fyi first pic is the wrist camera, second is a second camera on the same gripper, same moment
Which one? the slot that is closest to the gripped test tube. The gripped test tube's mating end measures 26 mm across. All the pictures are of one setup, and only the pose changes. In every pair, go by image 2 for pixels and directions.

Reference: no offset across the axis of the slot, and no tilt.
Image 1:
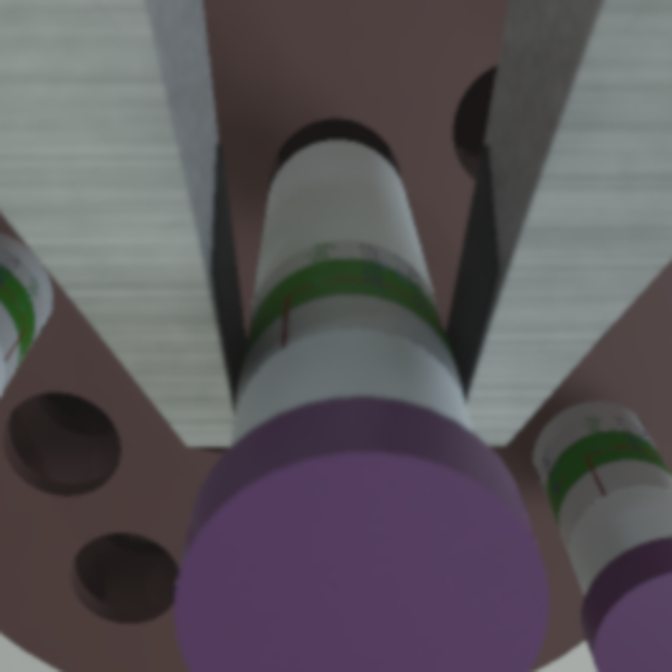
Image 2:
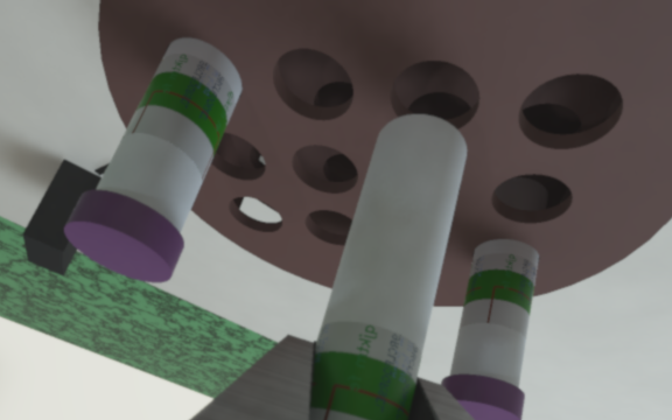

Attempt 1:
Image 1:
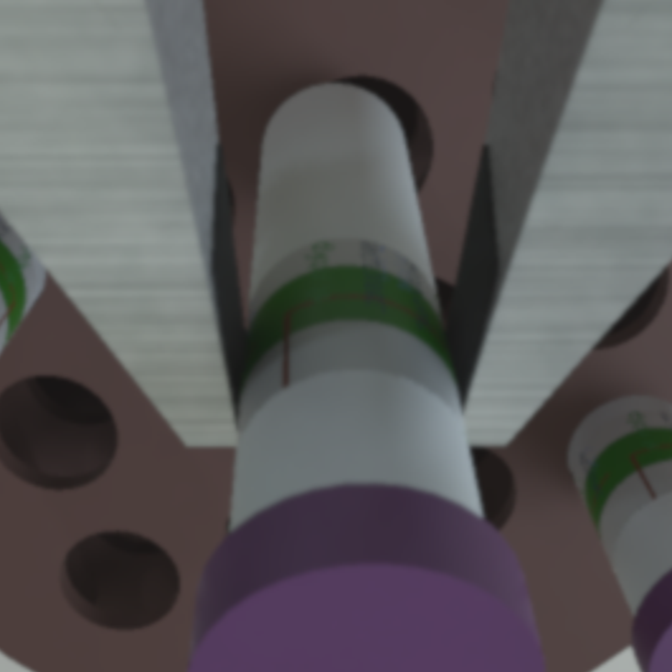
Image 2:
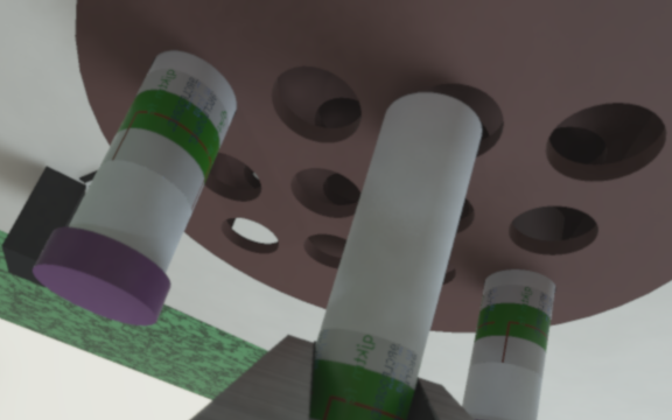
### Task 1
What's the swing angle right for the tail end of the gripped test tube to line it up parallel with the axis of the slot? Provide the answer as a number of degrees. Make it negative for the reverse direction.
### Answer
1
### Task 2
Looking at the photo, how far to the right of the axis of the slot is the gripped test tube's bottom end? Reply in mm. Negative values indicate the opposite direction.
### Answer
-4.9
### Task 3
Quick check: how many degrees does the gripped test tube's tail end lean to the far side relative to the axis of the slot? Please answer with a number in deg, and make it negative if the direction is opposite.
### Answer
8
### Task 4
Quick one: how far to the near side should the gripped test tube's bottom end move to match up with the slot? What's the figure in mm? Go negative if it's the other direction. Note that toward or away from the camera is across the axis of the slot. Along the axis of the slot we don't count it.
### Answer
-1.1
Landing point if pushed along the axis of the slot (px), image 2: x=434, y=119

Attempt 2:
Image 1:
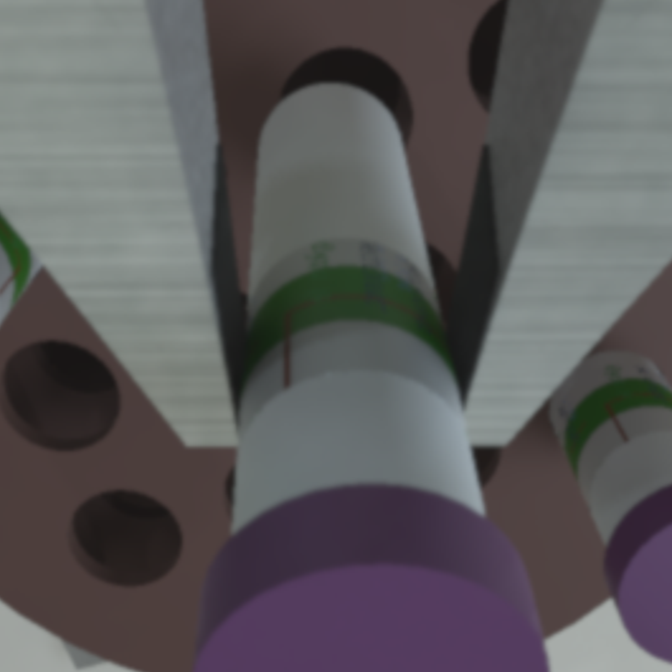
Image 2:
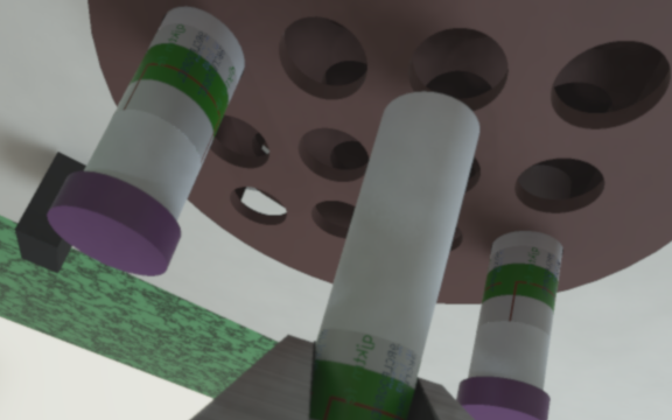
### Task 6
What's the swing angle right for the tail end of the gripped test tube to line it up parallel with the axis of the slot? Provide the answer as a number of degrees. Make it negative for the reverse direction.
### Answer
1
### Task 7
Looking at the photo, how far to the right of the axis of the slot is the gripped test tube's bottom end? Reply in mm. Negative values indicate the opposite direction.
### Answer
-3.5
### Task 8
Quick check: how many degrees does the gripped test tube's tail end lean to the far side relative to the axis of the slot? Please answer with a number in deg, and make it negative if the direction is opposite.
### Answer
9
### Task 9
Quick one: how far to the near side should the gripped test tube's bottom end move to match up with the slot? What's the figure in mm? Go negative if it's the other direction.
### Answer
2.3
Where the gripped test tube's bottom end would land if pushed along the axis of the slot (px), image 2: x=442, y=79
